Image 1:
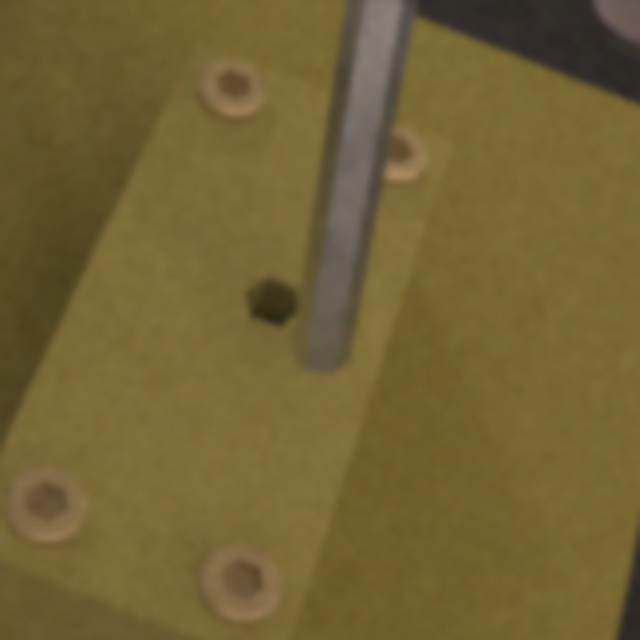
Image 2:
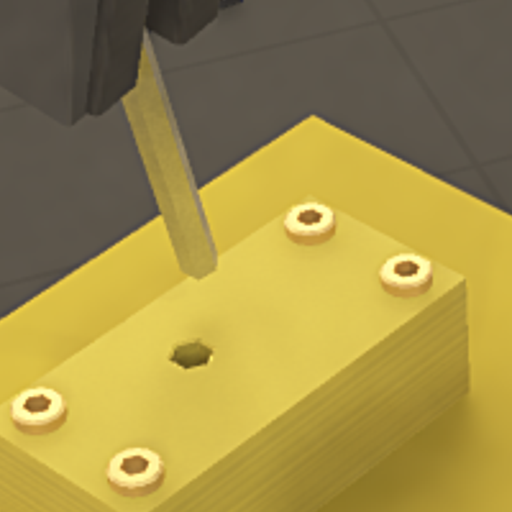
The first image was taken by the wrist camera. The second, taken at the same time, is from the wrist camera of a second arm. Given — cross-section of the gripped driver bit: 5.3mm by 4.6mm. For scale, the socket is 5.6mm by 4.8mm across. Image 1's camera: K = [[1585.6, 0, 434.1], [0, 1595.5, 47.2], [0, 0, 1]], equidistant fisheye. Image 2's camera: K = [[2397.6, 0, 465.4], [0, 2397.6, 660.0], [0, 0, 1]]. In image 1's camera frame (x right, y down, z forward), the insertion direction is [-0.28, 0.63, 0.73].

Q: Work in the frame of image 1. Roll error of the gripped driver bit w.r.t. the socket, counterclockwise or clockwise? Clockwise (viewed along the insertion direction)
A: counterclockwise
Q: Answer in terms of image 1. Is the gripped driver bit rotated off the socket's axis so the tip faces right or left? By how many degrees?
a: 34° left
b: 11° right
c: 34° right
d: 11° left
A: b
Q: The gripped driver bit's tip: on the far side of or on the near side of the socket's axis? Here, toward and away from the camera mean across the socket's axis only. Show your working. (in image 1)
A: Image 1: tip at (320, 357), socket at (273, 300)
Image 2: tip at (199, 263), socket at (191, 353)
Let g be the gap along the axis, d the offset away from image 1's camera, and s the offset to the right in image 1
s ≈ 5.9 mm
In image 1 it looks -3.1 mm out along the axis: 0.54 g + 0.84 d - 0.03 s = -3.1
In image 2 it looks 11.1 mm out along the axis: 0.77 g - 0.38 d + 0.51 s = 11.1
Solving: g = 6.7 mm, d = -7.8 mm
Answer: near side
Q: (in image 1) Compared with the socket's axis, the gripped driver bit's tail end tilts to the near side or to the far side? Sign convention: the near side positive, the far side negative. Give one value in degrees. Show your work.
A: Tip at (320, 357)
30 mm back along its center line: (370, 64)
If it were straight, that would be at (411, 158)
The difference has a component of 85.2 px to the far side
At about 10.33 px/mm, that's 85.2 / 10.33 = 8.2 mm
Its tail end leans asin(8.2 / 30) = 16° that way, so its tip points to the near side
Answer: -16
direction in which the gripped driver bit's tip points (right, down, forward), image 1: [-0.17, 0.85, 0.50]
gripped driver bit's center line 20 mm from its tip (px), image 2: (169, 172)
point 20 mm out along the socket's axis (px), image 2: (173, 226)
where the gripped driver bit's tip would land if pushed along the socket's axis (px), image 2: (205, 304)
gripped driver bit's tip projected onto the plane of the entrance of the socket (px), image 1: (304, 392)
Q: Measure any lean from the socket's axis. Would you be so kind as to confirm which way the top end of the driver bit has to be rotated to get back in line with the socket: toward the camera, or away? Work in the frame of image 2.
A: Away
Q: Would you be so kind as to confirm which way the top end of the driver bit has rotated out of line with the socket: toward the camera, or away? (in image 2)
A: Toward
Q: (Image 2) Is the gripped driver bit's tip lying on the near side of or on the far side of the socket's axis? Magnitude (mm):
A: 9.4 mm to the far side
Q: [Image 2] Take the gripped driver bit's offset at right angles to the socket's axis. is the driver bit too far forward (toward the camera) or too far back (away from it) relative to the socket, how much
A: too far back, 9.4 mm
